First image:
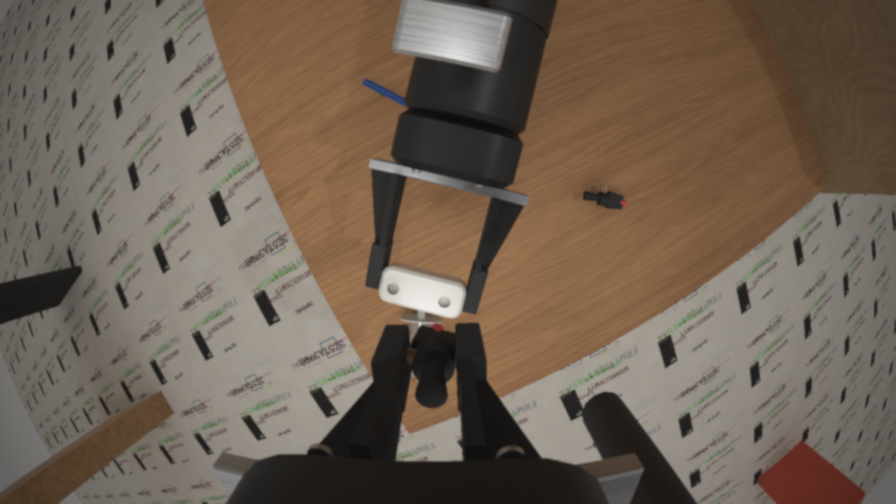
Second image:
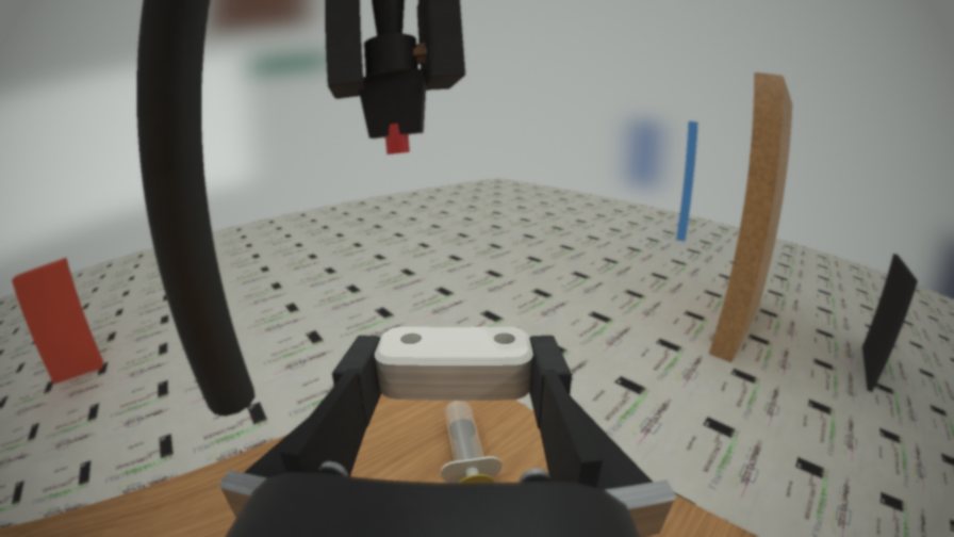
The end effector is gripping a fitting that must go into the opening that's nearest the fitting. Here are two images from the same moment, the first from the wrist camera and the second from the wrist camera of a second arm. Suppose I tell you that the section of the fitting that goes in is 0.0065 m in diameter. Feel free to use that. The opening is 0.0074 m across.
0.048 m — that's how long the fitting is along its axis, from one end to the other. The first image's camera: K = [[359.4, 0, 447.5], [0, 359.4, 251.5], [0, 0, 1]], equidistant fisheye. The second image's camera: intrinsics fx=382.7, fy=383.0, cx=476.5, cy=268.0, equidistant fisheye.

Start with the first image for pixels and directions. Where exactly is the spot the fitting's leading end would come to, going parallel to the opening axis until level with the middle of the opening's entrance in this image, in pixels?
(444, 293)

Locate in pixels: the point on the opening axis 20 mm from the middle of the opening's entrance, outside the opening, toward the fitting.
(442, 312)

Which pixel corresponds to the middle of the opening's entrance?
(444, 302)

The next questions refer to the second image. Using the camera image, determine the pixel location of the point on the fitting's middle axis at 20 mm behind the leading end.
(392, 82)

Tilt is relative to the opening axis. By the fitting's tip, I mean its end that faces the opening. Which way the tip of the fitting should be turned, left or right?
It should be turned to the left.

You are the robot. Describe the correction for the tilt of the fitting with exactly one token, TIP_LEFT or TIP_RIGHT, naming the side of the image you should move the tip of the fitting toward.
TIP_LEFT

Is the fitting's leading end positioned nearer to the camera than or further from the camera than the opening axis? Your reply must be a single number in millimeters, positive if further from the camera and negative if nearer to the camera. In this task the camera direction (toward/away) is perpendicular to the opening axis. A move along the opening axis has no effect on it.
-5

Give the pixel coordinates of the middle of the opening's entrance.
(411, 338)

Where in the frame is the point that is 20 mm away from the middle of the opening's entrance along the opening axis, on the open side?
(406, 283)

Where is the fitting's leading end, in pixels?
(398, 153)

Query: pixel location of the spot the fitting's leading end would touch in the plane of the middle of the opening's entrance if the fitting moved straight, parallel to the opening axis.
(411, 346)

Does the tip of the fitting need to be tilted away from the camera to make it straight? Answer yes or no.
yes

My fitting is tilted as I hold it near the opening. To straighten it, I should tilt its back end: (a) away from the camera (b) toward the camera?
b

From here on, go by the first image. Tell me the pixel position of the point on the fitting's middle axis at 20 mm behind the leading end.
(434, 351)

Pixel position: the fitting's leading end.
(436, 329)
